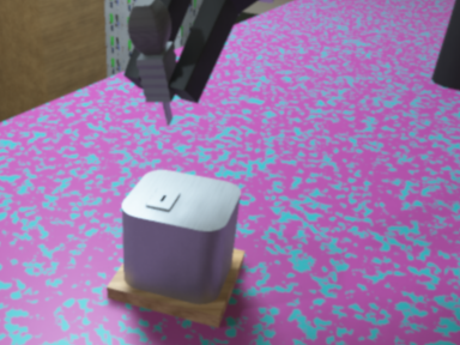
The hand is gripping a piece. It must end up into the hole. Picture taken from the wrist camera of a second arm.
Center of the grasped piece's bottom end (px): [169, 121]
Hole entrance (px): [163, 198]
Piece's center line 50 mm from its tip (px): [147, 17]
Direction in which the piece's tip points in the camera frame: [0.20, 0.70, 0.68]
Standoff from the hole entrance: 39 mm
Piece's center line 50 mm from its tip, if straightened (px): [173, 8]
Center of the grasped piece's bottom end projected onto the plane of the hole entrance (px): [167, 192]
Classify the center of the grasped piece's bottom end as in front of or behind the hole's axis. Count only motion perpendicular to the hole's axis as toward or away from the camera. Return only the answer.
Behind
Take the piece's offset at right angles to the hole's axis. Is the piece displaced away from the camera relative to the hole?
Yes
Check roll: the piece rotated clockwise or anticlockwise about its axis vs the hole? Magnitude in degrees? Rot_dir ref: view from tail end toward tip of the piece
Unclear from this view: probably between 20° clockwise and 20° anticlockwise. A closer look or another angle would help.
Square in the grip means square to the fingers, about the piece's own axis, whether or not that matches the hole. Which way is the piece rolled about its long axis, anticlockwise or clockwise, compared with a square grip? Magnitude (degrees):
Hard to tell from this view: probably between 1° clockwise and 39° anticlockwise. A closer look or another angle would help.
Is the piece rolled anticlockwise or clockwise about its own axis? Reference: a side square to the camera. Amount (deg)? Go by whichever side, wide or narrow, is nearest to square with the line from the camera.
Can't tell exactly from this view: probably between 59° clockwise and 18° clockwise. I'd look again from closer, or from another side.
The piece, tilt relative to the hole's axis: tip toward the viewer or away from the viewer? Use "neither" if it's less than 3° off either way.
Away
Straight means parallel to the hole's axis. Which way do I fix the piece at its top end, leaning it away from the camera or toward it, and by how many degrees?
Away from the camera, 10°
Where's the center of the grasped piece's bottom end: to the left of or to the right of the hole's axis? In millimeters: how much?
Right, 2 mm
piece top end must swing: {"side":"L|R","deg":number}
{"side":"R","deg":12}
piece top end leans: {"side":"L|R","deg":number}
{"side":"L","deg":12}
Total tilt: 15°
